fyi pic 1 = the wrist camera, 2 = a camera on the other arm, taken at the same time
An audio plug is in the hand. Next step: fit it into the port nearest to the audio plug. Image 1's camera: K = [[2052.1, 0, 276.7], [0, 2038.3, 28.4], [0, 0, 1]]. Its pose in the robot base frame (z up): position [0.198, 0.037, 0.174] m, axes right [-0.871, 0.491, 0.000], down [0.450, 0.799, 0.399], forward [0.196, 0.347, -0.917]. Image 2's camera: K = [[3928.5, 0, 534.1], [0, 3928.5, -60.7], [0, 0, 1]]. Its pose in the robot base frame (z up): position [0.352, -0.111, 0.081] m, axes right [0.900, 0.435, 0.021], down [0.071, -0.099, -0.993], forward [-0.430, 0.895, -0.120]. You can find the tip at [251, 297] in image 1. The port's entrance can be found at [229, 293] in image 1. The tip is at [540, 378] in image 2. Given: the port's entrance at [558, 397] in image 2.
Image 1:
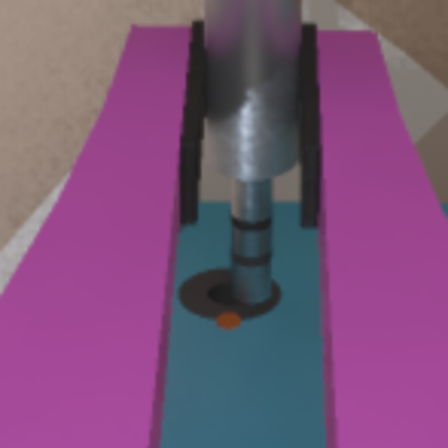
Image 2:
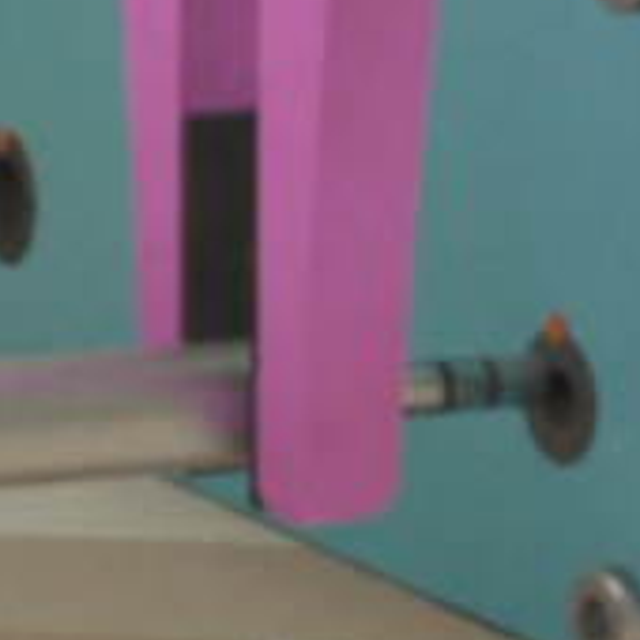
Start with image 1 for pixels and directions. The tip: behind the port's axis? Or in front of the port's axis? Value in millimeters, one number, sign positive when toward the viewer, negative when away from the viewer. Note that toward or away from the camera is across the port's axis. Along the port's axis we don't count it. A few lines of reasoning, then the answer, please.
Image 1: tip at [251, 297], port at [229, 293]
Image 2: tip at [540, 378], port at [558, 397]
Let g be the gap along the axis, d the offset away from image 1's camera, and s the offset to the right in image 1
s ≈ 1.8 mm
In image 1 it looks -0.3 mm out along the axis: 0.86 g + 0.51 d = -0.3
In image 2 it looks -1.4 mm across the axis (down is positive): 0.96 d - 0.27 s = -1.4
Solving: g = 0.2 mm, d = -1.0 mm
Answer: 1.0

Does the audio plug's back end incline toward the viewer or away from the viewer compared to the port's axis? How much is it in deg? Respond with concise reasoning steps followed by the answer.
Tip at [251, 297]
20 mm back along its center line: [252, 92]
If it were straight, that would be at [252, 87]
The difference has a component of 4.7 px toward the viewer
At about 5.18 px/mm, that's 4.7 / 5.18 = 0.9 mm
Its back end leans asin(0.9 / 20) = 3° that way, so its tip points away from the viewer
Answer: toward, 3°

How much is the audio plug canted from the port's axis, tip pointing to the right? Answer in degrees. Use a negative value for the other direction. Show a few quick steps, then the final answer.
Tip at [251, 297]
20 mm back along its center line: [252, 92]
If it were straight, that would be at [252, 87]
The difference has a component of 0.2 px to the right
At about 12.23 px/mm, that's 0.2 / 12.23 = 0.0 mm
Its back end leans asin(0.0 / 20) = 0° that way
Answer: 0
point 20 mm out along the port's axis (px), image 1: [229, 85]
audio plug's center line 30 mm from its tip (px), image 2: [135, 412]
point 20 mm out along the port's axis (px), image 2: [293, 434]
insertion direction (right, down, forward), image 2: [0.83, -0.05, 0.56]
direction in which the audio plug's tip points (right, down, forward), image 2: [0.83, -0.01, 0.56]
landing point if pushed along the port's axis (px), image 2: [542, 378]
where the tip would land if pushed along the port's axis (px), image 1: [251, 299]
